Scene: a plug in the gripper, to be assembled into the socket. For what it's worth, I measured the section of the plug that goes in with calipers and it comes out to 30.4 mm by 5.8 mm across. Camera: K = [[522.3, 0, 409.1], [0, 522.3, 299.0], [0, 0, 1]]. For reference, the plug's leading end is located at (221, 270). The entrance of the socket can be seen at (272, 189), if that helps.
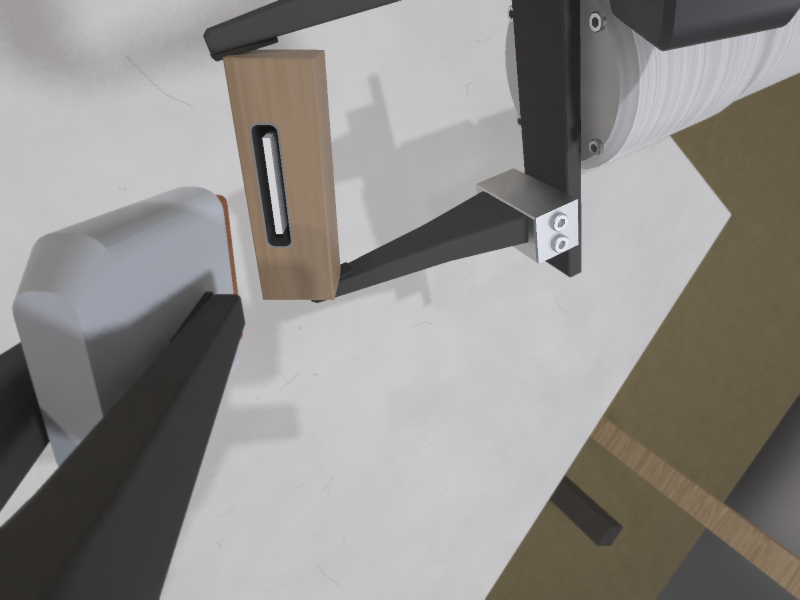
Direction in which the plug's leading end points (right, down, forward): [0.06, -0.37, 0.93]
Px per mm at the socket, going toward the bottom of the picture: 4.0
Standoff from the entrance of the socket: 31.1 mm
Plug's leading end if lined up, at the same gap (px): (235, 244)
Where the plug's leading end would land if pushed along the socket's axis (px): (260, 211)
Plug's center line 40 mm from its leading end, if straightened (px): (128, 413)

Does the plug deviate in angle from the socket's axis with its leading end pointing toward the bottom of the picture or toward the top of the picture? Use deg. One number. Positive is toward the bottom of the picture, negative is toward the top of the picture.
10.0

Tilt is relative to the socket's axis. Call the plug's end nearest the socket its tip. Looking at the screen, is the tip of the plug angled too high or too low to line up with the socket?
Too low

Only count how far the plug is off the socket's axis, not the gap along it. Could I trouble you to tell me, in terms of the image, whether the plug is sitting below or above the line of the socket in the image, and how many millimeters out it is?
Below, 5.7 mm

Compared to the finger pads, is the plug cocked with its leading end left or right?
Right

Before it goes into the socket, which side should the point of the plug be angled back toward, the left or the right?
It should be angled back toward the left.

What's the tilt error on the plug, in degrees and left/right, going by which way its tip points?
3.3° right
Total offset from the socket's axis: 6.8 mm
